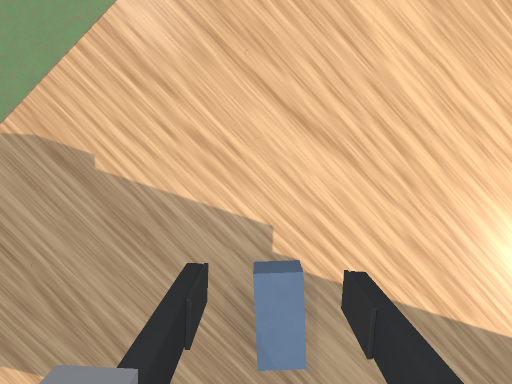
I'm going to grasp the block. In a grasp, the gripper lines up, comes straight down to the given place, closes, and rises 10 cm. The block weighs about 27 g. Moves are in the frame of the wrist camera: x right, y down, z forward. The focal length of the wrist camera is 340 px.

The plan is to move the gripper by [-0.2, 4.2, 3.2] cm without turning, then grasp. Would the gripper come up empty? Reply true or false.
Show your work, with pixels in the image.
Open fingertips: [211, 340] and [324, 346]
Their height above the table: 0.8 cm
Way in: clear.
The fingers overlap it by 1.2 cm from their tips.
Width at the pads: 2.7 cm
Once gripped, the pads press on it head-on.
Weight: about 27 g
Center of mass: [279, 313], 2.1 cm horizontally from the middle of where it's gripped
The pads can hold that.
Answer: false

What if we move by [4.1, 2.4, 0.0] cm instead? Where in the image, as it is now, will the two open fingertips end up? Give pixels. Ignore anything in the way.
[292, 331] and [427, 338]
